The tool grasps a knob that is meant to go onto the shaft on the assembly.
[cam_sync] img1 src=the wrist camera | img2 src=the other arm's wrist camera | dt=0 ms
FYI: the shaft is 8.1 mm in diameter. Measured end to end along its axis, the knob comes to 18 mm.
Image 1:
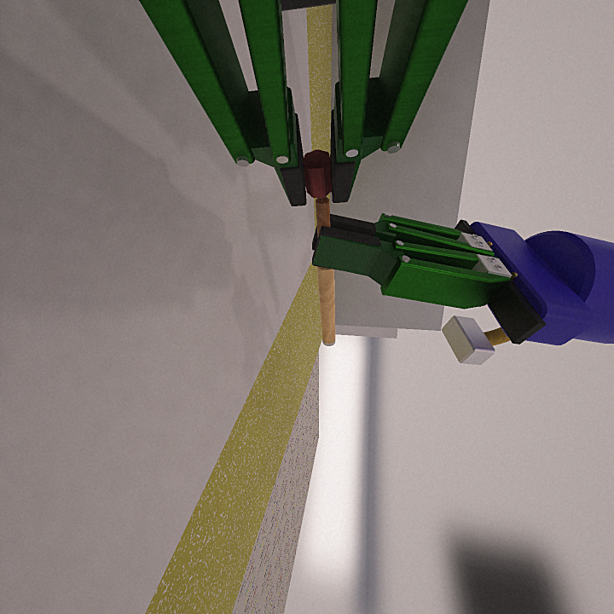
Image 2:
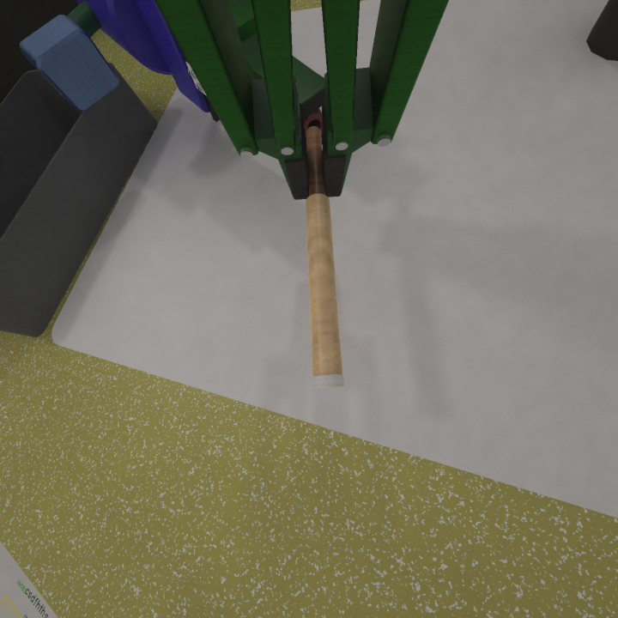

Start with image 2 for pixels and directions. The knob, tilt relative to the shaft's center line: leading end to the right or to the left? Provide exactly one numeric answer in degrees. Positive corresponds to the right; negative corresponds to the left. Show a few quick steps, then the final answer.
Leading end at (314, 127)
10 mm back along its center line: (308, 116)
If it were straight, that would be at (313, 114)
The difference has a component of 5.2 px to the left
At about 1.75 px/mm, that's 5.2 / 1.75 = 3.0 mm
Its rear end leans asin(3.0 / 10) = 17° that way, so its leading end points to the right
So: 17
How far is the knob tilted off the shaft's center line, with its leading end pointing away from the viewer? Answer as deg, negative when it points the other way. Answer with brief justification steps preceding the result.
Leading end at (314, 127)
10 mm back along its center line: (308, 116)
If it were straight, that would be at (313, 114)
The difference has a component of 0.8 px away from the viewer
At about 1.72 px/mm, that's 0.8 / 1.72 = 0.5 mm
Its rear end leans asin(0.5 / 10) = 3° that way, so its leading end points toward the viewer
So: -3
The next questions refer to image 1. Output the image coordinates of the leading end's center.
(319, 189)
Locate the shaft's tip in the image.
(322, 197)
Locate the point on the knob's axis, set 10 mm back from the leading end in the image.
(317, 173)
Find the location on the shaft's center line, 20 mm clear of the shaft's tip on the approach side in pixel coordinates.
(320, 158)
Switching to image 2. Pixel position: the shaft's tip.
(313, 130)
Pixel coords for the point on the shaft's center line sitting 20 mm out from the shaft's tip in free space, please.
(311, 104)
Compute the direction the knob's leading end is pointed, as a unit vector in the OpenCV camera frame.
[0.33, 0.87, -0.36]
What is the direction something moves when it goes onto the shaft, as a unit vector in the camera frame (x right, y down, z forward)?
[0.04, 0.95, -0.32]
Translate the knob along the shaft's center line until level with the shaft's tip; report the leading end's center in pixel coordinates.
(314, 132)
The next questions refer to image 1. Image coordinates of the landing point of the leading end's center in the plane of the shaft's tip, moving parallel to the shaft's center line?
(320, 196)
